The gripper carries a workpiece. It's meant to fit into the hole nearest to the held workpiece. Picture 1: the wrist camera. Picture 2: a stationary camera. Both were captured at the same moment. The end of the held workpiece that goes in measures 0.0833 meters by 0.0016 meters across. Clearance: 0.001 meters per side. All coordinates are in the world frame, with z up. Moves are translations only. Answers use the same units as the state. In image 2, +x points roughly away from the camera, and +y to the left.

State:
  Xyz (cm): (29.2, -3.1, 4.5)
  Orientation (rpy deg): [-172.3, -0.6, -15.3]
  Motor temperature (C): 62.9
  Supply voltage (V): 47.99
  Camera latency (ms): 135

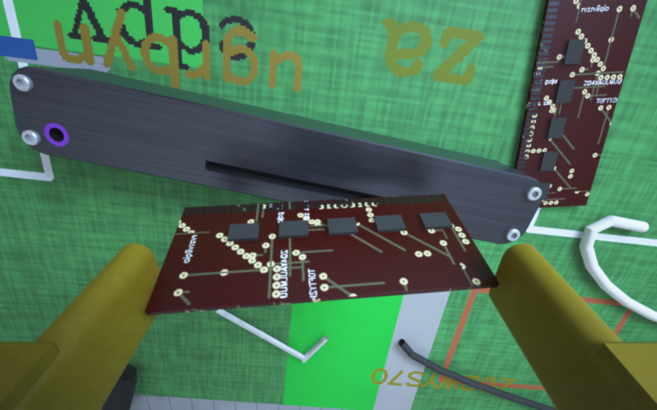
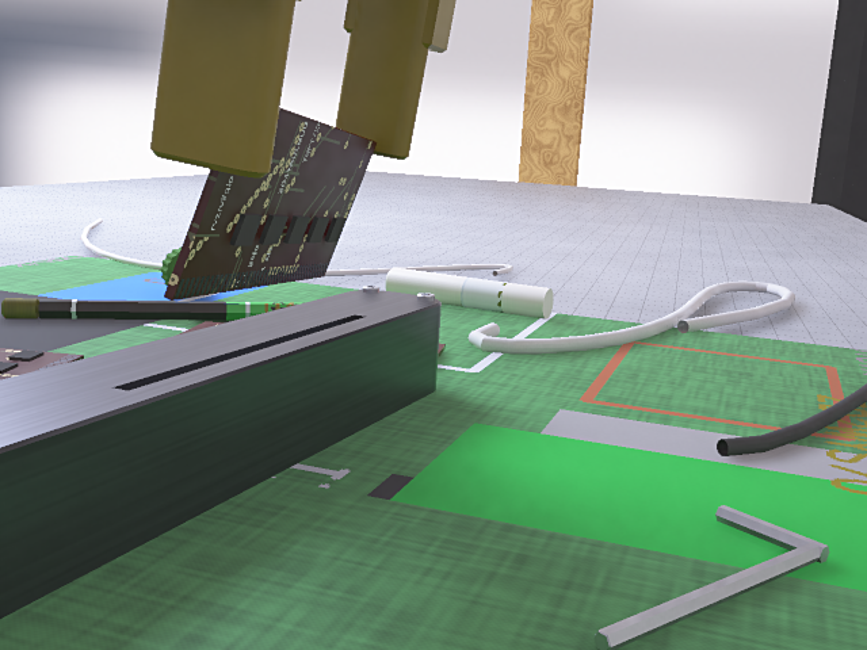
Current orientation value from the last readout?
[-172.3, -0.6, -15.3]
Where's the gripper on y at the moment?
-3.1 cm
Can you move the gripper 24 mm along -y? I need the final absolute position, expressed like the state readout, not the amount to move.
(29.2, -5.5, 4.5)
